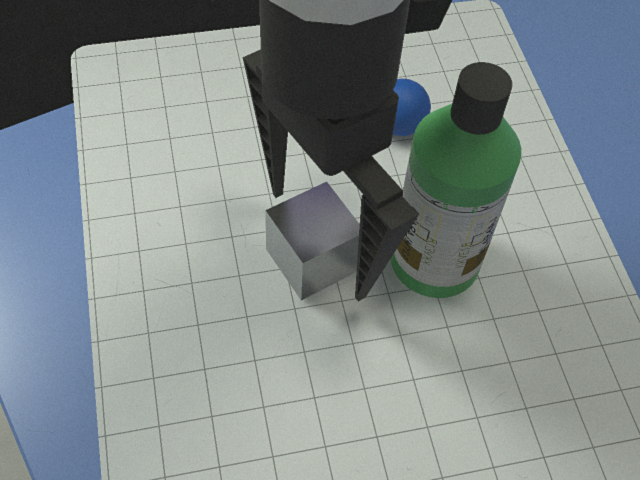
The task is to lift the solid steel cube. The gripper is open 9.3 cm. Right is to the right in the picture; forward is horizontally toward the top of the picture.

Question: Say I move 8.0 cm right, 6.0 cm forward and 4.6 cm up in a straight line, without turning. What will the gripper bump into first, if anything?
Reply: The bottle
